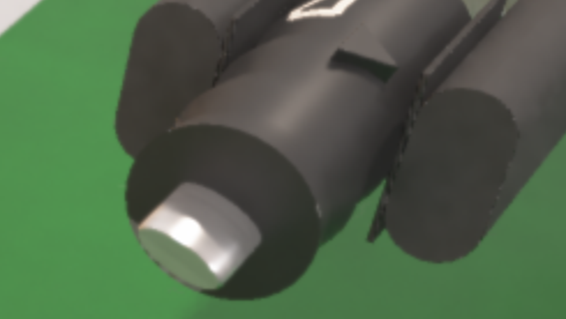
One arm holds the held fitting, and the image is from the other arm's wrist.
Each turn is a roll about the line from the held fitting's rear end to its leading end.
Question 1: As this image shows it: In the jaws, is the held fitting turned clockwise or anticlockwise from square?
clockwise

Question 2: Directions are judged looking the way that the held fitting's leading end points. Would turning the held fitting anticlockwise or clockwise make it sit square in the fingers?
clockwise

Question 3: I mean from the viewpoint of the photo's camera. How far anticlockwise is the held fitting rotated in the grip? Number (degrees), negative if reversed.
-20

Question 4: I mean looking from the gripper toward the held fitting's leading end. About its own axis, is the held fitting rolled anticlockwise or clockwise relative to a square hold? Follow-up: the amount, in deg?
20° anticlockwise
